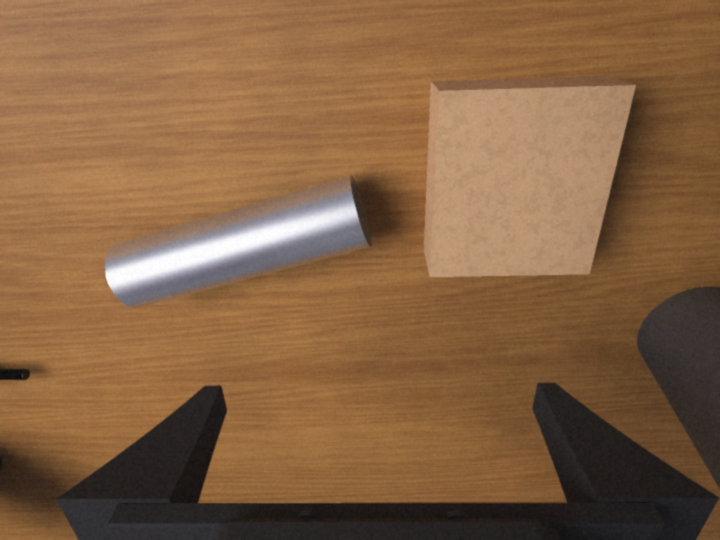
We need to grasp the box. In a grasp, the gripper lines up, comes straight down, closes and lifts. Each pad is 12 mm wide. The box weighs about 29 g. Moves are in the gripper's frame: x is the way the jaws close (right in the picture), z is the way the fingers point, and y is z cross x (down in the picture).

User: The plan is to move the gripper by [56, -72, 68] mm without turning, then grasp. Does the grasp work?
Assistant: Yes.

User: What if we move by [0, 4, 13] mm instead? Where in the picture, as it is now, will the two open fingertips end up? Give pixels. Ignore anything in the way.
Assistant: [235, 379] and [521, 376]

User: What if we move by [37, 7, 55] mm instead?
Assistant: [342, 317] and [577, 314]

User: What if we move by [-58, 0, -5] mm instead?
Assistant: [44, 409] and [357, 407]

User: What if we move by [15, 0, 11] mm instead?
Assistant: [274, 373] and [568, 371]

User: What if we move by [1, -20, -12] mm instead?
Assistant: [205, 376] and [562, 373]

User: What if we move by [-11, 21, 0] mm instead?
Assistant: [203, 440] and [493, 438]

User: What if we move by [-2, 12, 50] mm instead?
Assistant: [256, 333] and [490, 331]
